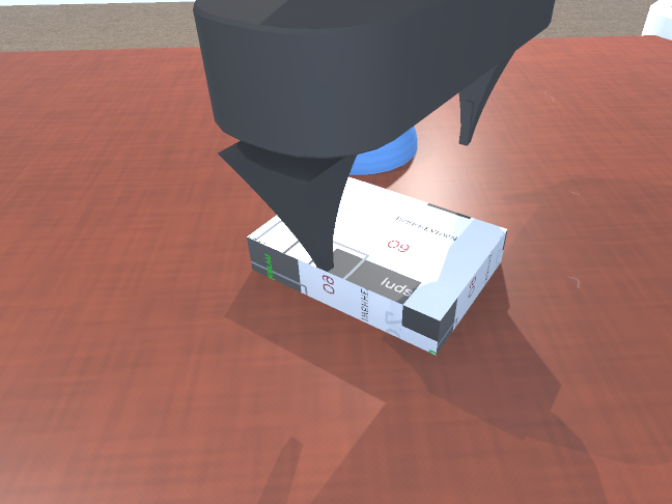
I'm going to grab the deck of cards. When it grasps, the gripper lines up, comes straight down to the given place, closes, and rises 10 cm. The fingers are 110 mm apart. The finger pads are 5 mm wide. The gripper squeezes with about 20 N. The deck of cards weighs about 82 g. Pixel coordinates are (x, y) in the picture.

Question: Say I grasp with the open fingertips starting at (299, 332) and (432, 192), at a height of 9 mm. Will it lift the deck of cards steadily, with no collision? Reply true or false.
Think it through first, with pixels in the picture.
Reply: Way in: clear.
The fingers overlap it by 9 mm from their tips.
Width at the pads: 63 mm
Once gripped, the pads press on it head-on.
Weight: about 82 g
Center of mass: (377, 249), 2 mm horizontally from the middle of where it's gripped
The pads can hold that.
Answer: true
